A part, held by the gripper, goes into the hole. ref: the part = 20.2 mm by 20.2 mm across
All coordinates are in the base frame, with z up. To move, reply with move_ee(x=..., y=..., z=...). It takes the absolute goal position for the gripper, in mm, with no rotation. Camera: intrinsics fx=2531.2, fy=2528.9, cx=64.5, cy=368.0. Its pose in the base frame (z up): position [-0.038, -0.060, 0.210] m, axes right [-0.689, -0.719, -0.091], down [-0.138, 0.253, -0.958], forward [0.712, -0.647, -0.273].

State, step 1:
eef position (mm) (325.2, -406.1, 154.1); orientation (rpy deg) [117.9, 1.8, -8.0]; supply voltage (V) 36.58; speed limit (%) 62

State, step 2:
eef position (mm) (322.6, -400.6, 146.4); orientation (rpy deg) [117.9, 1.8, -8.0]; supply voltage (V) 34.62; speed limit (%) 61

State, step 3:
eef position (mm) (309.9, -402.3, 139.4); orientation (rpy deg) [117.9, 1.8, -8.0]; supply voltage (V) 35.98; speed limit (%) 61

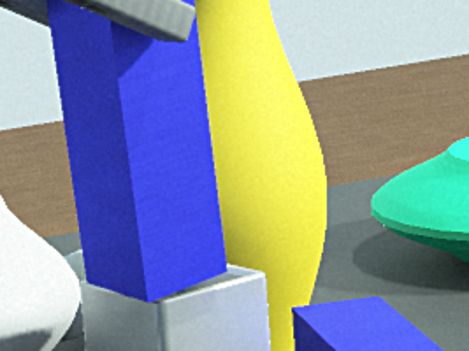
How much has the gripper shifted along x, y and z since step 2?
(-12.7, -1.7, -7.0)
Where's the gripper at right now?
(309.9, -402.3, 139.4)
